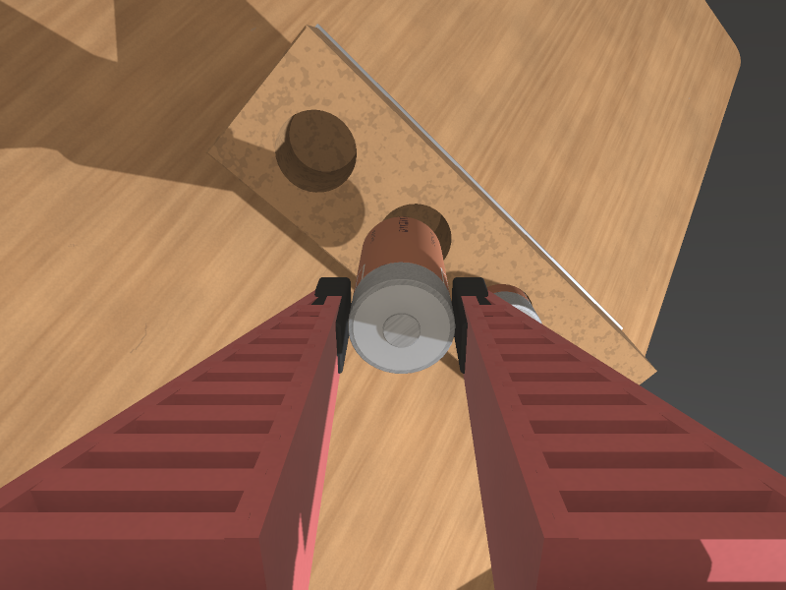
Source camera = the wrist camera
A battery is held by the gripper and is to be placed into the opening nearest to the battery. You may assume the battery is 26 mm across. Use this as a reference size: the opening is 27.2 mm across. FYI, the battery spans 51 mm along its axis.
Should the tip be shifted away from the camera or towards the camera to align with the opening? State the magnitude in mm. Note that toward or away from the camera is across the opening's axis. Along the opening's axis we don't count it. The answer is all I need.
away, 3.1 mm

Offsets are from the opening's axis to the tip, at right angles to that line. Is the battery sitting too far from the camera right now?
No

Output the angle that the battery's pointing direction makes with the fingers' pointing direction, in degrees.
0.0°

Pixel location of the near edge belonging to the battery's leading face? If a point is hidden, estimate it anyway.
(394, 216)

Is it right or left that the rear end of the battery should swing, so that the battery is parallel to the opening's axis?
right

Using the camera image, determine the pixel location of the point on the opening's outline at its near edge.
(408, 204)

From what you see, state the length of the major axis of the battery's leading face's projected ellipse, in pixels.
80 px

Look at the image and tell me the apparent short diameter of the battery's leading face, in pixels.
74 px

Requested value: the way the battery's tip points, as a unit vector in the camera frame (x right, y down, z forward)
[0.00, -0.43, 0.91]

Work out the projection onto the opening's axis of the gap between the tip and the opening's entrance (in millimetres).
20.6 mm

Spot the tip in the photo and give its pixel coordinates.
(401, 255)

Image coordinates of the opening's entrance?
(414, 240)
